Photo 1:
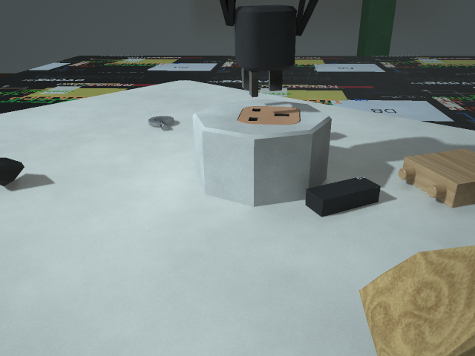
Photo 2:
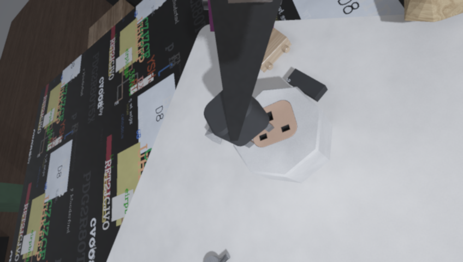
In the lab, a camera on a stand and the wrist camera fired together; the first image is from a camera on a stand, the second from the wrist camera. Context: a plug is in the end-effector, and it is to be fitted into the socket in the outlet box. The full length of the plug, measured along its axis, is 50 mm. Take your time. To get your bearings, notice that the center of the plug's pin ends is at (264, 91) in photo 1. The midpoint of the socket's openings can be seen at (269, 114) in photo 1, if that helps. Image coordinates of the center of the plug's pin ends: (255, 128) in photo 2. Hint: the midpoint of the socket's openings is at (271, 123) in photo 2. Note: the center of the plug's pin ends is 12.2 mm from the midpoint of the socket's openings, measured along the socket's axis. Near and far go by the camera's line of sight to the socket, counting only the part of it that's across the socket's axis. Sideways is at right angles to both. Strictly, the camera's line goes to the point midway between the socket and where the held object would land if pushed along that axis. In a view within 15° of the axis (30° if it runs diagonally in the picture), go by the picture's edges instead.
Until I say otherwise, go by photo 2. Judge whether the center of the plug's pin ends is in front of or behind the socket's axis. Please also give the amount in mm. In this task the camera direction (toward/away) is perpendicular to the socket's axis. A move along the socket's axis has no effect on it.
3 mm behind

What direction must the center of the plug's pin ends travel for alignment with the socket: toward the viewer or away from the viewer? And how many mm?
3 mm toward

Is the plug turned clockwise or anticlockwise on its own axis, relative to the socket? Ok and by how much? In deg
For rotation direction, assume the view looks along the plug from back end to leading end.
19° anticlockwise

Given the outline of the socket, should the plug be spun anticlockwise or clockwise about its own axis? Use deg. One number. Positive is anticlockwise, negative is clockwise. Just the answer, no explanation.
-19
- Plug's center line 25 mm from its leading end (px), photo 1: (264, 50)
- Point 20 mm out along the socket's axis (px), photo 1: (270, 82)
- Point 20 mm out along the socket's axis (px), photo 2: (262, 116)
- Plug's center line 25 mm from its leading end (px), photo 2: (241, 119)
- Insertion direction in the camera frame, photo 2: [0.54, 0.29, 0.79]
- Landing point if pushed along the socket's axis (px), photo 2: (261, 132)
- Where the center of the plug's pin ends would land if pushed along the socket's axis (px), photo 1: (263, 109)
